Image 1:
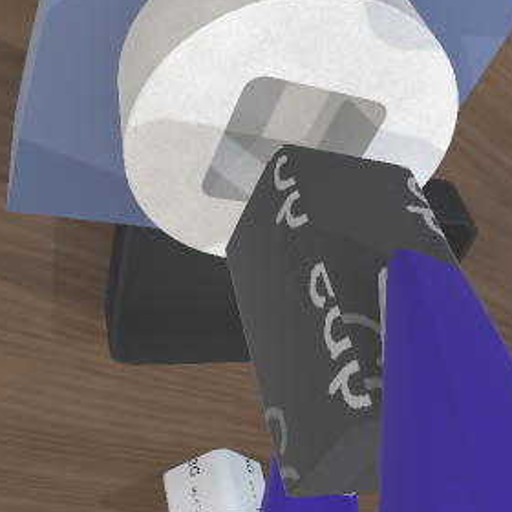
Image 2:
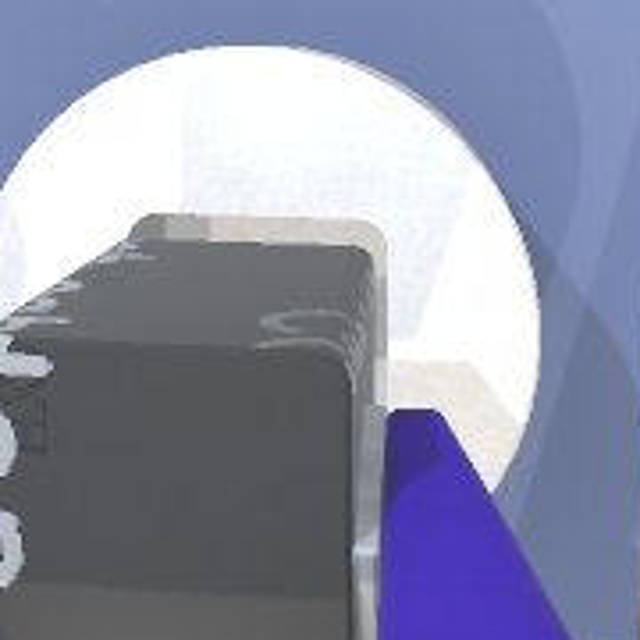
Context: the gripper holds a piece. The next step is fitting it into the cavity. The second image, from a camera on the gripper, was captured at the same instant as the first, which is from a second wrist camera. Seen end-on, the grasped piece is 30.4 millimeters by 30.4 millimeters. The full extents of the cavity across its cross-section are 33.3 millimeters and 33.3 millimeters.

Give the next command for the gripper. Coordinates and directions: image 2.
It's lined up and straight, so guide it straight in.
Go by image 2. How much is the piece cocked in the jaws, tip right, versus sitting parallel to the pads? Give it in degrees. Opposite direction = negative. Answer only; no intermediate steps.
0
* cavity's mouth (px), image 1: (293, 150)
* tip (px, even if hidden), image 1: (317, 210)
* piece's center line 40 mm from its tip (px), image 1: (378, 380)
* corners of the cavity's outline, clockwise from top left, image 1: (250, 72), (393, 105), (328, 213), (196, 195)
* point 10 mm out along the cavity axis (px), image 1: (304, 181)
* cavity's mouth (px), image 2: (256, 345)
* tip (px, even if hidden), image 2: (242, 372)
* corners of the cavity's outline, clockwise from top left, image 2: (127, 211), (388, 219), (386, 474), (132, 464)
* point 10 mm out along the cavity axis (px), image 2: (246, 364)
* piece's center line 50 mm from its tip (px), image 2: (162, 520)
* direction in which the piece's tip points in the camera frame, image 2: [-0.09, -0.01, 1.00]
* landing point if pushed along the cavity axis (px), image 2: (260, 339)
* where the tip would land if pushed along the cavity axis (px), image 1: (296, 152)
